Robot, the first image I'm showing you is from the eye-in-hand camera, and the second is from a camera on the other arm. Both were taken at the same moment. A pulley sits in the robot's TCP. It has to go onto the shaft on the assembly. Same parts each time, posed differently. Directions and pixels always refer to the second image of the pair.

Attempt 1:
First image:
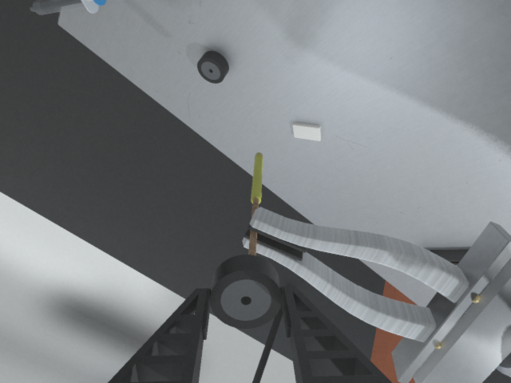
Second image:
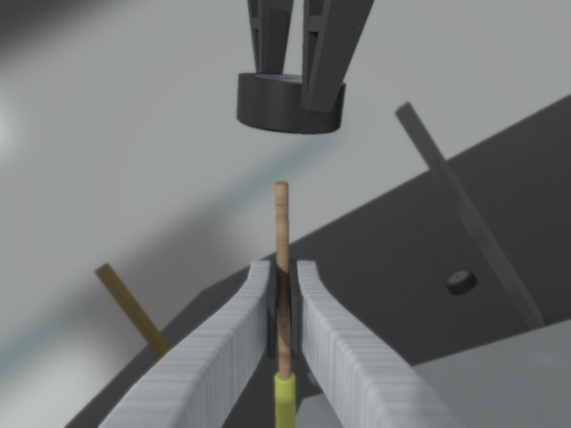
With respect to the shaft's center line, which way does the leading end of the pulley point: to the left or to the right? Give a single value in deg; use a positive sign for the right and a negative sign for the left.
-5.6
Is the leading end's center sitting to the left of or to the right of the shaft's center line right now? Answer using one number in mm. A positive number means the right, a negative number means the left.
+2.1
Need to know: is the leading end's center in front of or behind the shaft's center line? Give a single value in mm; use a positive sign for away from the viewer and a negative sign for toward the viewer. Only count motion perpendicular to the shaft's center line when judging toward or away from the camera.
+2.6
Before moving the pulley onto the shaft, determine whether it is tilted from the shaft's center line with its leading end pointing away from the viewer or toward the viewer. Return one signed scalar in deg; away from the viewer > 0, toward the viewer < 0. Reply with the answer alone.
+2.1
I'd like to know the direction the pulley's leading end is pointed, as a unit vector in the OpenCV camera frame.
[-0.08, 0.93, 0.35]

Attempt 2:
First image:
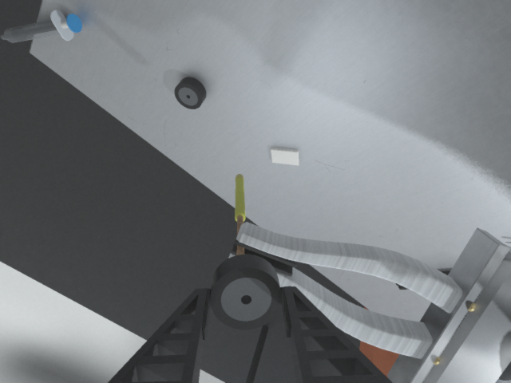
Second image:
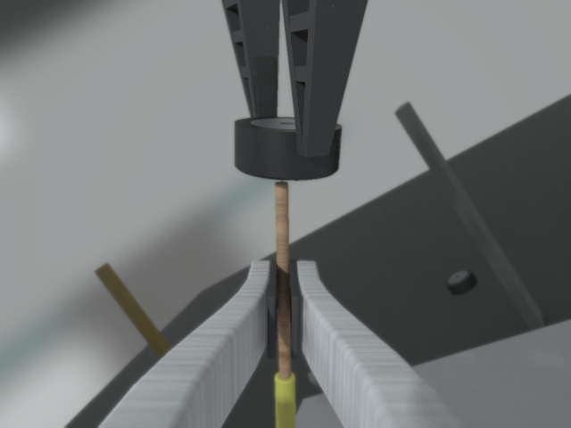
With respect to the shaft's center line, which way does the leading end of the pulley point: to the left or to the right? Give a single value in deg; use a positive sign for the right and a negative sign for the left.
-3.1
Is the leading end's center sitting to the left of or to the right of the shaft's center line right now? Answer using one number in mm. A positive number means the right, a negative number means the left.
+1.4
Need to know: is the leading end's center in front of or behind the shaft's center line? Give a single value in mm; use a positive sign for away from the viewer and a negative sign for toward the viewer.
-1.3
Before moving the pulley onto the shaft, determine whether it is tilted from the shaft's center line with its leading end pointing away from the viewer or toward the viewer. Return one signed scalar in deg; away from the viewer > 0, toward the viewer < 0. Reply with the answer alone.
+0.2
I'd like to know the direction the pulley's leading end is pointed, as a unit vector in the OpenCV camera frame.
[-0.04, 0.95, 0.32]

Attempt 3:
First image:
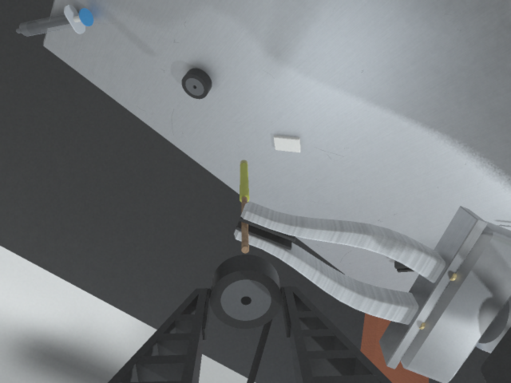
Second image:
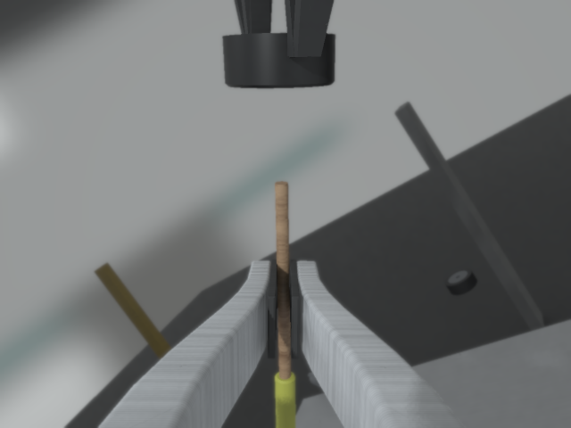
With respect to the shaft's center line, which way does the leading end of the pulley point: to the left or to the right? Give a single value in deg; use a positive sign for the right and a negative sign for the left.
0.0
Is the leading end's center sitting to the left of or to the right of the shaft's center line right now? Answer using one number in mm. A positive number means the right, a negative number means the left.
0.0
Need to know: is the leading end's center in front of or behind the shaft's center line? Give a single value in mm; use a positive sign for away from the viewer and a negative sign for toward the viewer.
0.0
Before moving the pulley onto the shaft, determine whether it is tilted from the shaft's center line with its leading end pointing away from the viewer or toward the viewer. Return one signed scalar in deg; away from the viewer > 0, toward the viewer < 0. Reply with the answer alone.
0.0
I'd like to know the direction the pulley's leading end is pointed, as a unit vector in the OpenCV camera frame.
[0.02, 0.95, 0.32]

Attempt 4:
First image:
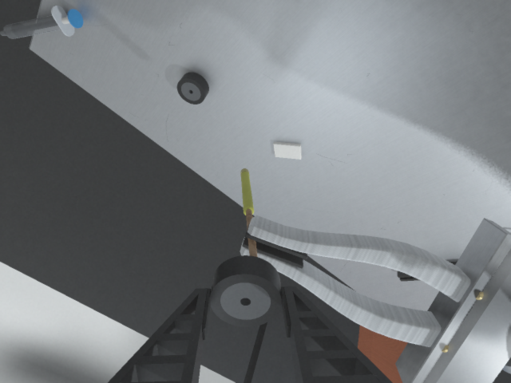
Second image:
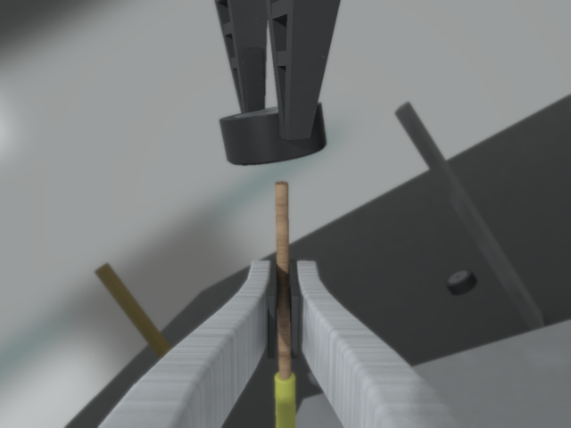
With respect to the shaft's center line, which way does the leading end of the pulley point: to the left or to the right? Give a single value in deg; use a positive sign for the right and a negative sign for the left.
+8.2
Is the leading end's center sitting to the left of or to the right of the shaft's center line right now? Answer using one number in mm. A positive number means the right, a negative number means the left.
-1.0
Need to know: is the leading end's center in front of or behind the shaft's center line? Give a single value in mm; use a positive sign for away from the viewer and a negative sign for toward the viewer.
+3.8
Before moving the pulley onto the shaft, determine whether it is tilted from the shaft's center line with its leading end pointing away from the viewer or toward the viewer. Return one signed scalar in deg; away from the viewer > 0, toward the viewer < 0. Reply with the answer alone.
-2.1
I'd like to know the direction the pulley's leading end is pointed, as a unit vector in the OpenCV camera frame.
[0.16, 0.95, 0.28]

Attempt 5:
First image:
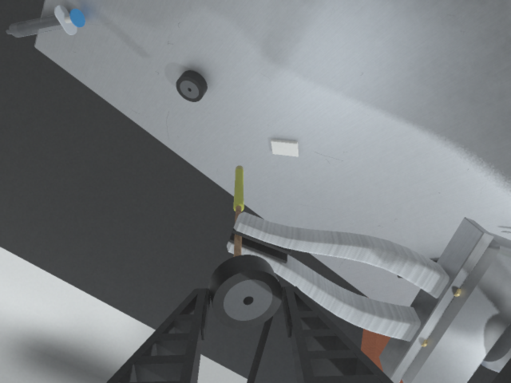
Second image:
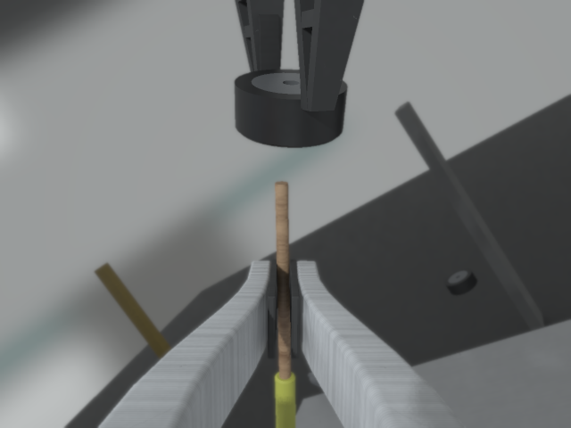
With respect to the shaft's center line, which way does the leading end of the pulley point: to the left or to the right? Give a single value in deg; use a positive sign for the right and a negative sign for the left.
-3.0
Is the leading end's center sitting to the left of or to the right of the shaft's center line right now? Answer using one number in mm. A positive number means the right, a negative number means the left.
+2.2
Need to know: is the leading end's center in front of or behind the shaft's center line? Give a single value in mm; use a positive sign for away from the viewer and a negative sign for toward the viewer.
-1.5
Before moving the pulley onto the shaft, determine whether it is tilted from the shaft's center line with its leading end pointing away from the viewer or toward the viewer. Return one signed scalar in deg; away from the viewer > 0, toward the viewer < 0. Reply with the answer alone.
+11.9
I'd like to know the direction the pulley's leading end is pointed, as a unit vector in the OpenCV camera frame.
[-0.04, 0.86, 0.51]

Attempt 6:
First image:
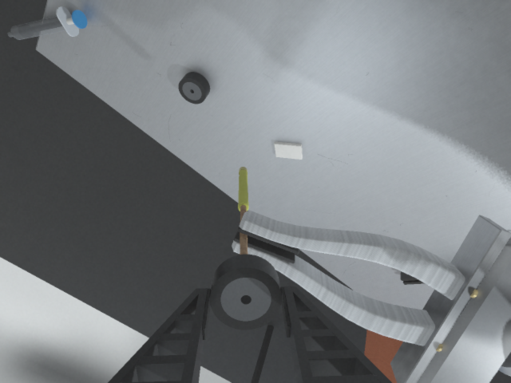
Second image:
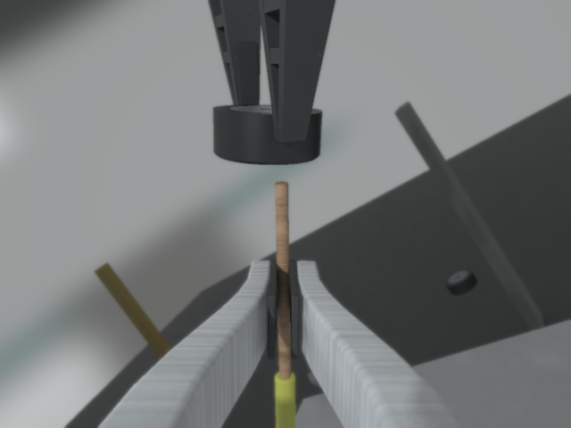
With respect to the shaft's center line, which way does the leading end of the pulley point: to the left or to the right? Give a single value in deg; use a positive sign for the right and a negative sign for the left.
-2.8
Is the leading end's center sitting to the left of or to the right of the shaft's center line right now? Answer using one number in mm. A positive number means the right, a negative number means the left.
-3.8
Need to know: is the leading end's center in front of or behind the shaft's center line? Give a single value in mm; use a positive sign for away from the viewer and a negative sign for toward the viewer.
-2.0
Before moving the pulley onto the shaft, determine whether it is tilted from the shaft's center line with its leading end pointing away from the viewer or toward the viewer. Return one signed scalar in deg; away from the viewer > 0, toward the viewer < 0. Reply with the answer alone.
-1.0
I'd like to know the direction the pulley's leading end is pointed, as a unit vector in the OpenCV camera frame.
[-0.03, 0.95, 0.30]
